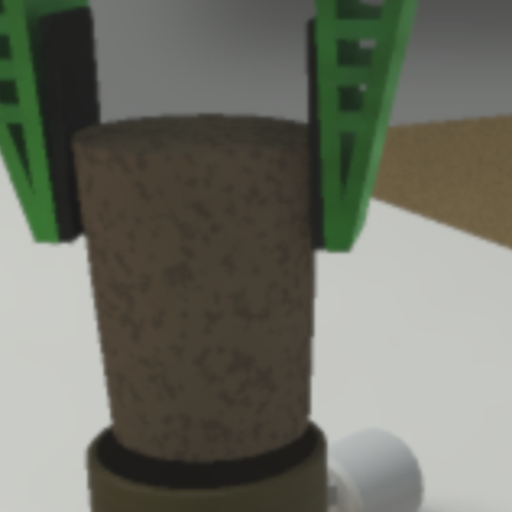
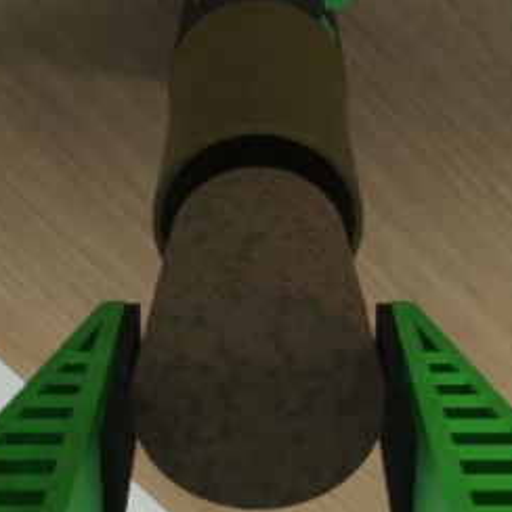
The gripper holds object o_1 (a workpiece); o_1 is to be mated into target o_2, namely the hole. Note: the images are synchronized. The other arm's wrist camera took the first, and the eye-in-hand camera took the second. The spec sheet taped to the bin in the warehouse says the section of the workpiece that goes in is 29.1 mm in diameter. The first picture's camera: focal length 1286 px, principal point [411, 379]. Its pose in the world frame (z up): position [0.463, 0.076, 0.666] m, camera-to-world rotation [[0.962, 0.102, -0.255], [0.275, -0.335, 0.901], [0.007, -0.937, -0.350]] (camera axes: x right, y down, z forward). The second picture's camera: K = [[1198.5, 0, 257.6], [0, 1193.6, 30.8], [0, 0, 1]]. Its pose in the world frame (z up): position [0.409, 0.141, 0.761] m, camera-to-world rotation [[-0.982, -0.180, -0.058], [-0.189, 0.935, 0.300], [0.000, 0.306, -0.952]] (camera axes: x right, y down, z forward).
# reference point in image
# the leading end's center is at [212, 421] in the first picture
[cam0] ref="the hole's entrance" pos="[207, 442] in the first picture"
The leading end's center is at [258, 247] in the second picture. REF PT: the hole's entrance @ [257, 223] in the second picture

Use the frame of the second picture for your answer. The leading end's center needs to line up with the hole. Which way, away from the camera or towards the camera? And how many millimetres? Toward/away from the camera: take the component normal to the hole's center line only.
towards, 3.1 mm
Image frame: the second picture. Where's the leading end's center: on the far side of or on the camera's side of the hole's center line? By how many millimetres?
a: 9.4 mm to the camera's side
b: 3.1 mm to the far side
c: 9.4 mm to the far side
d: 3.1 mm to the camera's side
b
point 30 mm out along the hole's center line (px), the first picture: [196, 225]
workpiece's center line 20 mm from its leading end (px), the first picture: [205, 281]
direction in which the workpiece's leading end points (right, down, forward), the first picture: [-0.01, 0.94, 0.35]
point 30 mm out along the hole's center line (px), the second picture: [257, 331]
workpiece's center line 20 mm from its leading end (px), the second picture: [258, 318]
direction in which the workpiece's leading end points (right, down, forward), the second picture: [0.00, -0.31, 0.95]
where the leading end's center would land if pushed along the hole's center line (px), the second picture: [258, 242]
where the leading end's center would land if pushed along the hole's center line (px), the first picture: [212, 433]
